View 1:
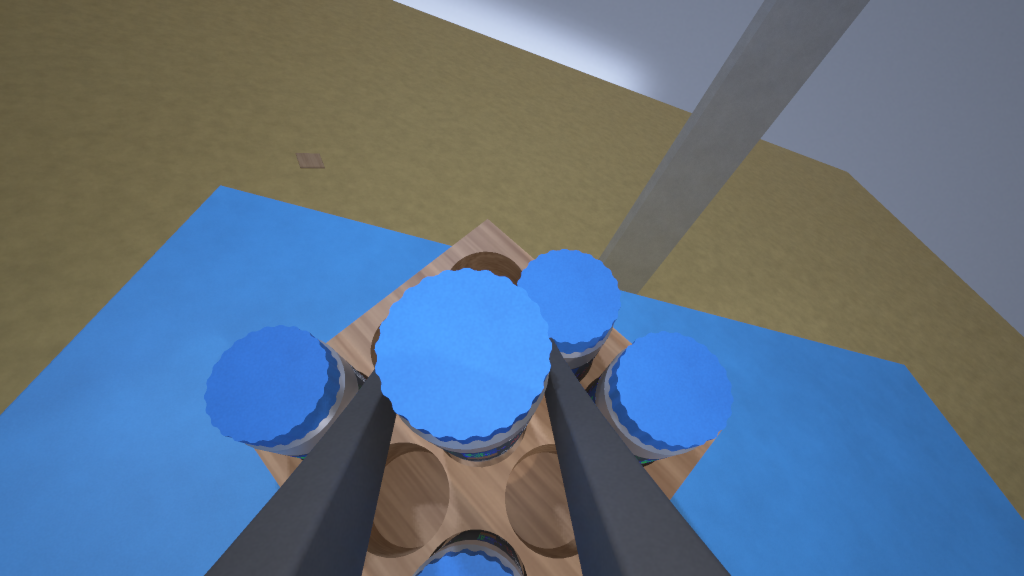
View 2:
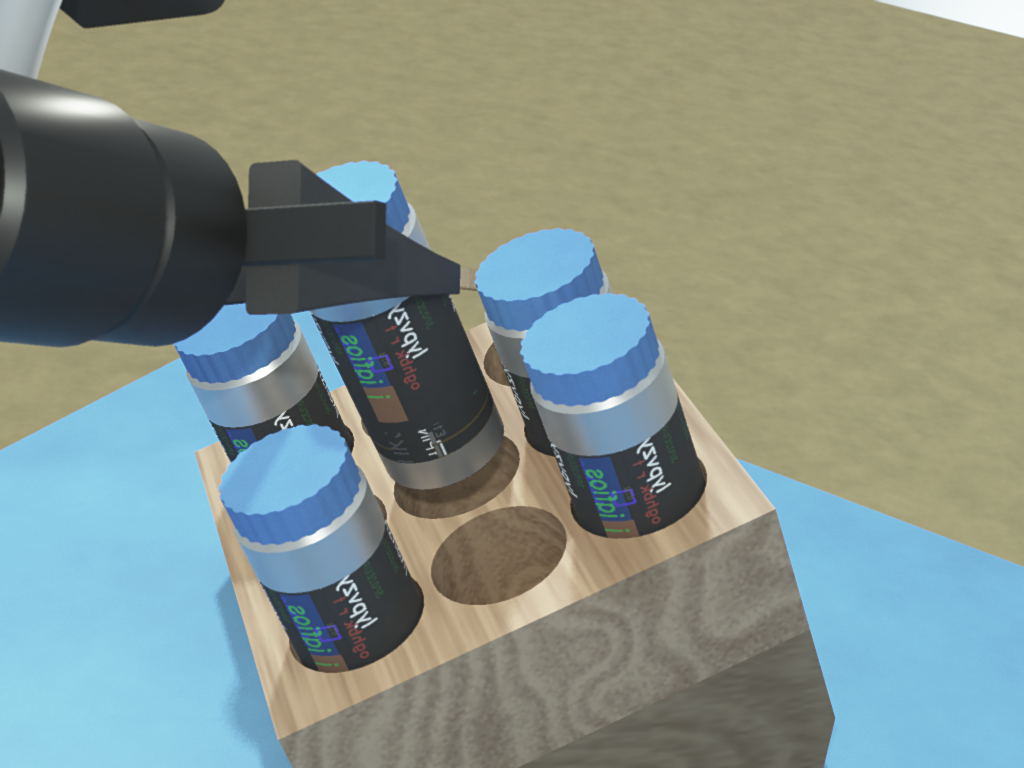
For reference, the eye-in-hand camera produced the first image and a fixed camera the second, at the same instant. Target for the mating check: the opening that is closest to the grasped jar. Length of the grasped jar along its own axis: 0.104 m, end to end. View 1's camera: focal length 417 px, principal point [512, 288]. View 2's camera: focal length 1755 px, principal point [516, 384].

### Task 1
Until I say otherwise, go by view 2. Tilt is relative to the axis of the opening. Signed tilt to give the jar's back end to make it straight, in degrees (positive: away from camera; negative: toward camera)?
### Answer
+2°
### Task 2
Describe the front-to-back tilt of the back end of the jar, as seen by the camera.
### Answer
Leaning toward the camera
